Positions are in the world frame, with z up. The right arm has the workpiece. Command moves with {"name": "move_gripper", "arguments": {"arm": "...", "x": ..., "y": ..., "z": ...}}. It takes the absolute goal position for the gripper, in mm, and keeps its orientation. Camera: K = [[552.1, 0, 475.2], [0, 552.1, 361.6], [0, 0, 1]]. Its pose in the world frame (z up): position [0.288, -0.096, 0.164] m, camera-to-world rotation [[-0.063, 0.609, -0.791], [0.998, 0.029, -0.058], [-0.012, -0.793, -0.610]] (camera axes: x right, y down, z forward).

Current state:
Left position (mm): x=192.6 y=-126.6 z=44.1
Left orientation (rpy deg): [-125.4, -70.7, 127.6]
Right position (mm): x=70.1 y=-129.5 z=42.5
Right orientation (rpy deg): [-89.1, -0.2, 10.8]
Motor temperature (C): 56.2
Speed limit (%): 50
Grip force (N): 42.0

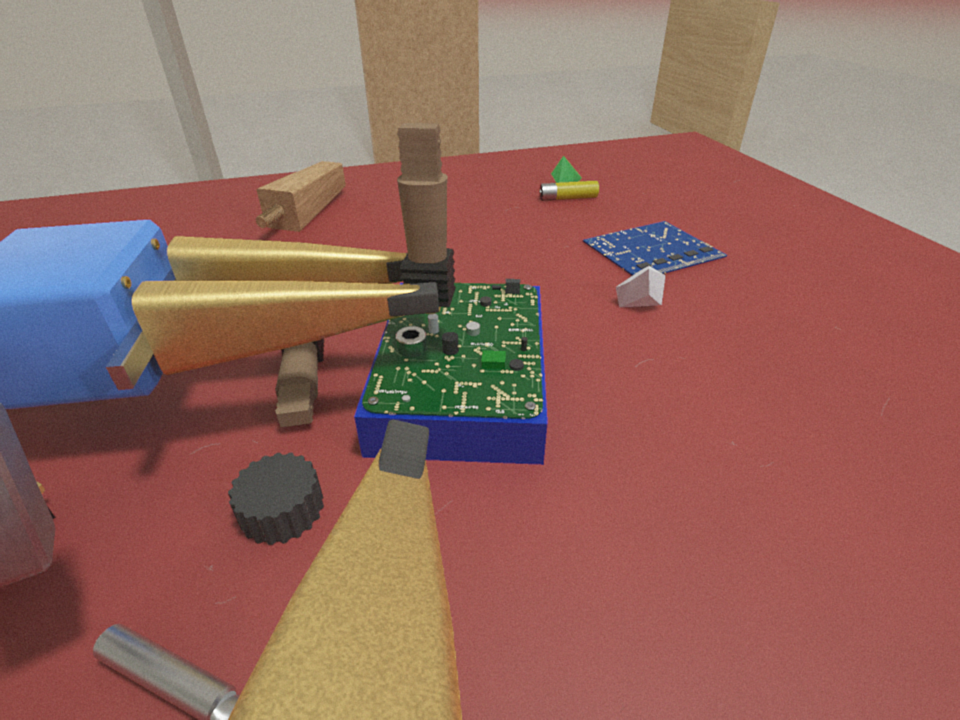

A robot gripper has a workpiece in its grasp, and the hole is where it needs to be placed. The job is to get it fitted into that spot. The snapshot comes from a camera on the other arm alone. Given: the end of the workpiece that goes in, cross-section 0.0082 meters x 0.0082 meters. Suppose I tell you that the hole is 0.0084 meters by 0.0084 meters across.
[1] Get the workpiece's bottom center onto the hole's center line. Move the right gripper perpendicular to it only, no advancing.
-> {"name": "move_gripper", "arguments": {"arm": "right", "x": 73.3, "y": -139.6, "z": 42.5}}
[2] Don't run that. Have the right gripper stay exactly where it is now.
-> {"name": "move_gripper", "arguments": {"arm": "right", "x": 70.1, "y": -129.5, "z": 42.5}}
